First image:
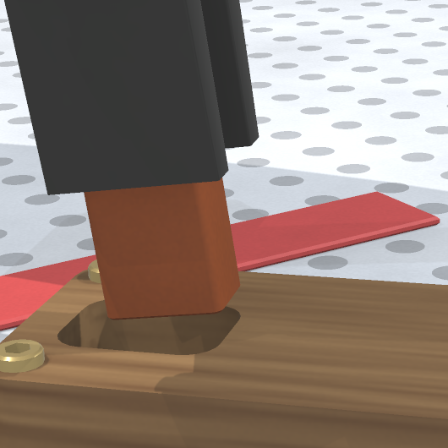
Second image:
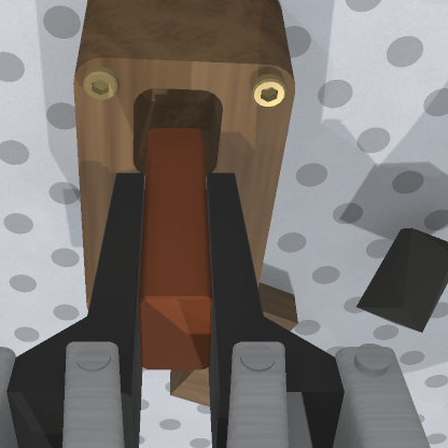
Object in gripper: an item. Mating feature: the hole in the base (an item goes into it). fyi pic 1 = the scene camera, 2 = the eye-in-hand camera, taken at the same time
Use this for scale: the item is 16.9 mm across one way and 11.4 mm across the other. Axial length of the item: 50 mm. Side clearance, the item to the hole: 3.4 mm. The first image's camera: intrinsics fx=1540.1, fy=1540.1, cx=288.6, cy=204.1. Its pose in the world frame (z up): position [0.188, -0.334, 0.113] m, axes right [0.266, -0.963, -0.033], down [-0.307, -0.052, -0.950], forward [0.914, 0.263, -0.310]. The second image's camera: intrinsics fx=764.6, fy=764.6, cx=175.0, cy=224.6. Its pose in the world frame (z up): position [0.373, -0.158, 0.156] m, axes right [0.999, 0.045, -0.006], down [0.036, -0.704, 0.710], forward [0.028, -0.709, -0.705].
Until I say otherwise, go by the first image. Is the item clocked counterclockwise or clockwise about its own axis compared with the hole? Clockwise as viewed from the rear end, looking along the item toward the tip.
counterclockwise
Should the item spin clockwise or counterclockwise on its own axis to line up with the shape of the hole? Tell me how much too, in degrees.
3° clockwise
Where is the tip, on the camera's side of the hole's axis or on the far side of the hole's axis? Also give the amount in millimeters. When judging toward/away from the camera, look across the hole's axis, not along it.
1.5 mm to the camera's side
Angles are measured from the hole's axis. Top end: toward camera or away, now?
away
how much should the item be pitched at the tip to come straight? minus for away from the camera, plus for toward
-3°
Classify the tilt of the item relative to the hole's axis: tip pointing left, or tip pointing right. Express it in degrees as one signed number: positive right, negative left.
+6
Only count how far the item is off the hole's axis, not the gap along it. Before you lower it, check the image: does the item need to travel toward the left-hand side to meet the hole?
Yes
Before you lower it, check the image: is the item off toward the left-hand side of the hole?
No
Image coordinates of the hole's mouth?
x=150, y=325
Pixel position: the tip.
x=175, y=302
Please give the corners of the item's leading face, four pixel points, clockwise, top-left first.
x=131, y=291, x=243, y=284, x=221, y=314, x=105, y=321
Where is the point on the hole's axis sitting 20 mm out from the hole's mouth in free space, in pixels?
x=141, y=190
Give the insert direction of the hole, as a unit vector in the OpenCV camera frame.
[0.03, 0.95, 0.31]
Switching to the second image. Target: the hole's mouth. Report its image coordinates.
x=176, y=135
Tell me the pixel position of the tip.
x=175, y=161
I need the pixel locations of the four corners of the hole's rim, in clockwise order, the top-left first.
x=133, y=87, x=224, y=91, x=215, y=179, x=132, y=176
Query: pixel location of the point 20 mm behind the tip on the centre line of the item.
x=175, y=220
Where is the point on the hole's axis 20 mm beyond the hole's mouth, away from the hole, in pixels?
x=176, y=201
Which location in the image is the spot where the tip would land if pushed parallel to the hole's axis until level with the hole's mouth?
x=175, y=150
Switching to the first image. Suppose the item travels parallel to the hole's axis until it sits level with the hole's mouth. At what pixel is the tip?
x=176, y=327
